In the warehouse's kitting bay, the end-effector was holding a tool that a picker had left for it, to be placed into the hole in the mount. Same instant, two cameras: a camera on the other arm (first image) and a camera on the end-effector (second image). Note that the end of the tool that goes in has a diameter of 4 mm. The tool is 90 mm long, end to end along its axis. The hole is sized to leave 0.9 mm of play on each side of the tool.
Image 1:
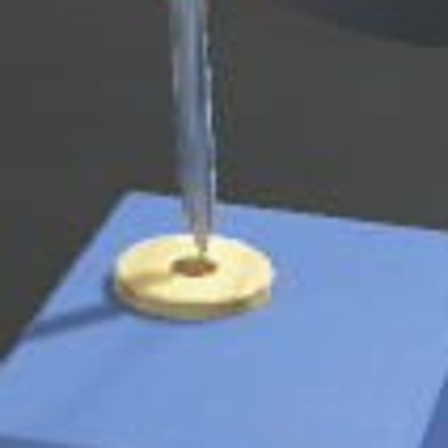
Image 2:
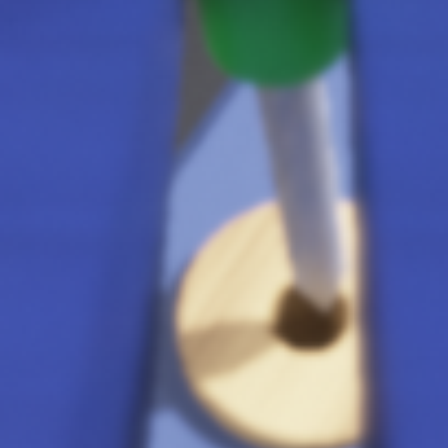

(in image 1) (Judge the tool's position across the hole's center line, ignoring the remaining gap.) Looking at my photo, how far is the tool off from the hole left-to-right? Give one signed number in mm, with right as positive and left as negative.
+1.1 mm
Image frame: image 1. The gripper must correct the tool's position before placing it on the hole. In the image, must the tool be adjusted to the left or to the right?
To the left
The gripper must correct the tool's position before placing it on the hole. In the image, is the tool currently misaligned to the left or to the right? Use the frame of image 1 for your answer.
To the right
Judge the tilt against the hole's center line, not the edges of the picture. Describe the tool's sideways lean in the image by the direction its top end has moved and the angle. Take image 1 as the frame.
Left, 5°
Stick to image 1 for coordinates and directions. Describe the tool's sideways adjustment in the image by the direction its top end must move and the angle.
Right, 5°
